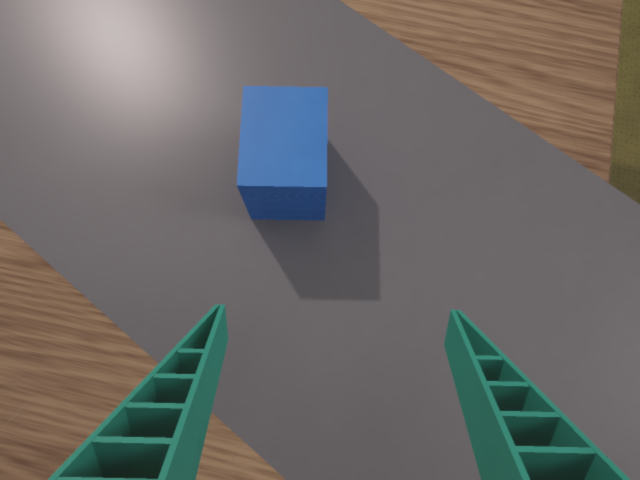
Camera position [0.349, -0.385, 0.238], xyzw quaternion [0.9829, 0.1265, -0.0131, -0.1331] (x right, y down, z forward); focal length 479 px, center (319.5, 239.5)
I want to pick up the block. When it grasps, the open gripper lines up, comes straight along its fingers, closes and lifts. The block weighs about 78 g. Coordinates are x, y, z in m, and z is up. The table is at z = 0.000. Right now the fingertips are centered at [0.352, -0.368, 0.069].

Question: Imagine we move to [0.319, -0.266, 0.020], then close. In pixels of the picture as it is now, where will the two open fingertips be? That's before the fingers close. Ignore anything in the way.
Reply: [241, 118] and [393, 122]

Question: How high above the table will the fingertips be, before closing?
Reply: 0.020 m

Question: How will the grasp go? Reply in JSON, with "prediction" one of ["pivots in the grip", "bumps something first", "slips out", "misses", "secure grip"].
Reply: {"prediction": "secure grip"}

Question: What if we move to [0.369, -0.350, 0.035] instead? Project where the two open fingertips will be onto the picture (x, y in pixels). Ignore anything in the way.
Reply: [291, 299] and [472, 303]

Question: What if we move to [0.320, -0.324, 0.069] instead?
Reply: [179, 188] and [383, 193]

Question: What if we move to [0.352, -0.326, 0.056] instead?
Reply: [264, 222] and [458, 227]

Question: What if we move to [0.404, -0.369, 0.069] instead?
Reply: [368, 364] and [593, 369]
